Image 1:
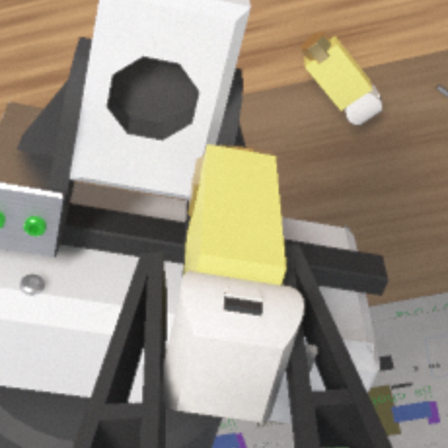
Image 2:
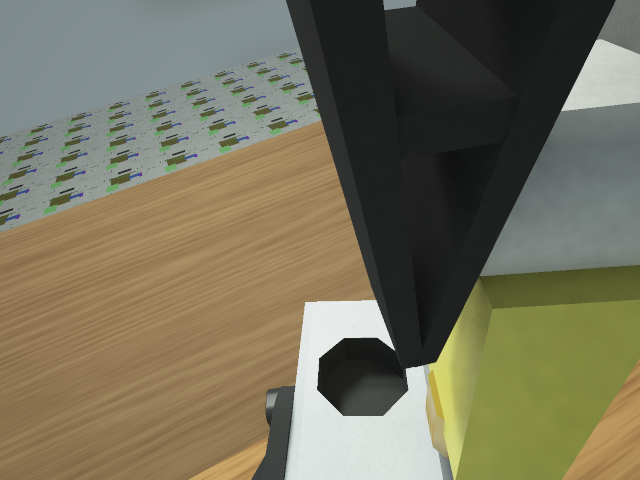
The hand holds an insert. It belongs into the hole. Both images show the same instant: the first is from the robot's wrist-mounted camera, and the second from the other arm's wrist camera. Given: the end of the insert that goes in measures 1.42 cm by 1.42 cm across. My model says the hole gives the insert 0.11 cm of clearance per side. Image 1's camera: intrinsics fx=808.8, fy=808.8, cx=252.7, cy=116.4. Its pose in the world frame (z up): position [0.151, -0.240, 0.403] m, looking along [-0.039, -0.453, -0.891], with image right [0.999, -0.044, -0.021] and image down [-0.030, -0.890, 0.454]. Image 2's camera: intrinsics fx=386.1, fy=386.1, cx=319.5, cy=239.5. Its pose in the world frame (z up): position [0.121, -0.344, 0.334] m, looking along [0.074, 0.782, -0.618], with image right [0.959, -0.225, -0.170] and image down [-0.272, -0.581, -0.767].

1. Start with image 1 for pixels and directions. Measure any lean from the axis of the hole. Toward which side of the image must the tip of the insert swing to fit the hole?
Left
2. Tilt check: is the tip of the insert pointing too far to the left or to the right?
right
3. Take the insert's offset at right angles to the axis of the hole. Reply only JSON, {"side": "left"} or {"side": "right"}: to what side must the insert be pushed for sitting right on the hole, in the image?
{"side": "left"}
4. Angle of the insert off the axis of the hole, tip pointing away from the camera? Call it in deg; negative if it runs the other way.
0
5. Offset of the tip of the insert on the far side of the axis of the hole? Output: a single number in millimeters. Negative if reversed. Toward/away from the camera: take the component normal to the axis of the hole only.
15
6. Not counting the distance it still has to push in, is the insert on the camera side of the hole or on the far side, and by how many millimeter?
On the far side, 15 mm.
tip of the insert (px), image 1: [230, 176]
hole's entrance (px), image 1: [153, 99]
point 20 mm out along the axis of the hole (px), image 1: [146, 151]
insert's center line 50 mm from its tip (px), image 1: [228, 367]
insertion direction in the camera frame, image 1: [-0.06, -0.45, 0.89]
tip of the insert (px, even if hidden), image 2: [475, 427]
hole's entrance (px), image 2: [361, 373]
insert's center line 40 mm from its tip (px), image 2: [528, 214]
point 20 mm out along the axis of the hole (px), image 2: [358, 298]
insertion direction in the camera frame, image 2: [0.09, 0.79, 0.61]
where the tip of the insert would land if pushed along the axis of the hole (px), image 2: [472, 437]
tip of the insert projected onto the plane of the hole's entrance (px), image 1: [229, 168]
